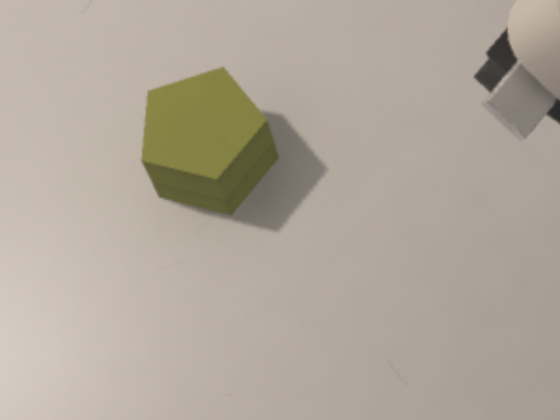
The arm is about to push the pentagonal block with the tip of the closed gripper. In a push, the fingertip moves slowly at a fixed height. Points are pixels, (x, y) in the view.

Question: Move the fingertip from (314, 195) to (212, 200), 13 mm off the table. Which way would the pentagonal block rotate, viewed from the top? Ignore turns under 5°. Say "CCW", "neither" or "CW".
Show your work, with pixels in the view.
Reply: In the view, it goes mostly left.
The center of mass is at (206, 142). Projected to the push's height, it's at (208, 146).
The push's line passes below the center of mass.
Pushing left, below the center of mass, turns it clockwise.
Answer: CW
